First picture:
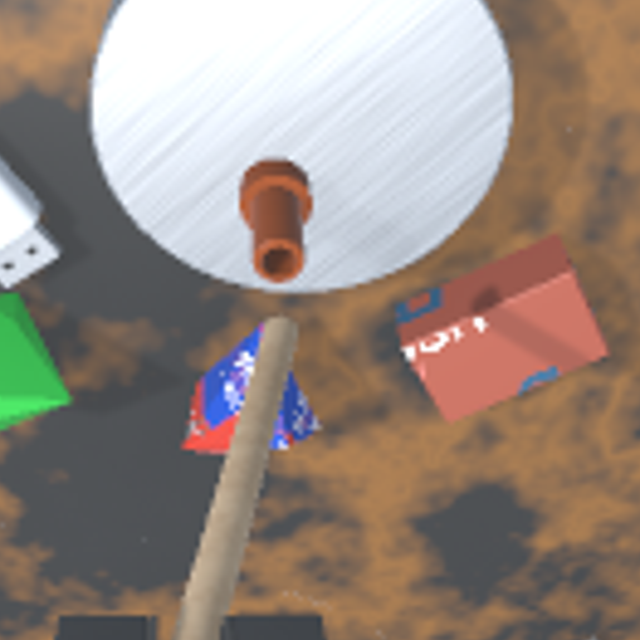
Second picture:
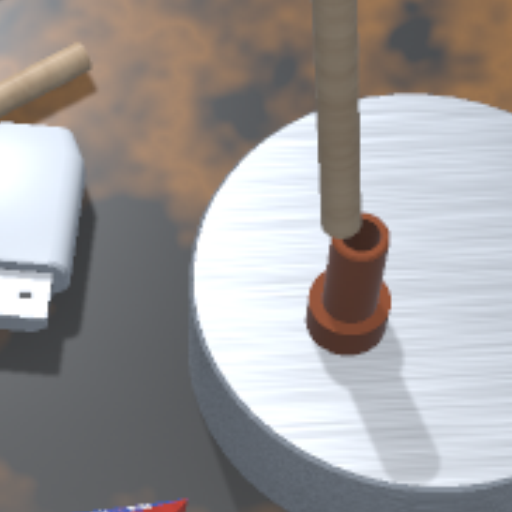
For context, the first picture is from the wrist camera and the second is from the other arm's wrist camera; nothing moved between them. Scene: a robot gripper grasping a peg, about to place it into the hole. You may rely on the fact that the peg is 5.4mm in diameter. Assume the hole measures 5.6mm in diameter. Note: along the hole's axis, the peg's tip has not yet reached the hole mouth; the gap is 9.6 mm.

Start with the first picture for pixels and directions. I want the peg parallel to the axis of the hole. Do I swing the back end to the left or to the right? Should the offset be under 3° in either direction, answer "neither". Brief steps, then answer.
Tip at (281,330)
50 mm back along its center line: (218,563)
If it were straight, that would be at (290,581)
The difference has a component of 71.8 px to the left
At about 8.33 px/mm, that's 71.8 / 8.33 = 8.6 mm
Its back end leans asin(8.6 / 50) = 10° that way, so its tip points to the right
Answer: right
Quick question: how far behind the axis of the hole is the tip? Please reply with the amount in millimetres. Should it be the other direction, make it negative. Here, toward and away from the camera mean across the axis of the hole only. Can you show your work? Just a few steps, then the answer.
The first picture: tip at (281,330), hole at (279,262)
The second picture: tip at (341,223), hole at (361,235)
Let g be the gap along the axis, d the offset away from the first picture's camera, and s the offset to the right in the first picture
s ≈ -0.2 mm
In the first picture it looks 10.5 mm out along the axis: 0.56 g + 0.83 d = 10.5
In the second picture it looks 1.0 mm out along the axis: 0.57 g - 0.74 d - 0.36 s = 1.0
Solving: g = 9.6 mm, d = 6.2 mm
Answer: +6.2
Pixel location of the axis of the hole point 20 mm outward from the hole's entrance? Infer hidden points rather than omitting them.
(283,340)
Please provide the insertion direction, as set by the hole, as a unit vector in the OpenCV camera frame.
[0.06, -0.56, 0.82]
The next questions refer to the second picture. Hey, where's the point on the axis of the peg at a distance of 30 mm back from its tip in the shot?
(336,51)
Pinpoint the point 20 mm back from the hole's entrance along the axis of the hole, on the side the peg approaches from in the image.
(376,147)
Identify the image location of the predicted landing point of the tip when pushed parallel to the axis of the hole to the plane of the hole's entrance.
(335,263)
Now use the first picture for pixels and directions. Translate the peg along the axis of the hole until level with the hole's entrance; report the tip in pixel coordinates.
(279,294)
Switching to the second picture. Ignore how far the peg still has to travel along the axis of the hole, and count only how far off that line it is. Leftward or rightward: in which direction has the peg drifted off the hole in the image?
Leftward
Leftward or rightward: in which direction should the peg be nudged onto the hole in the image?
Rightward
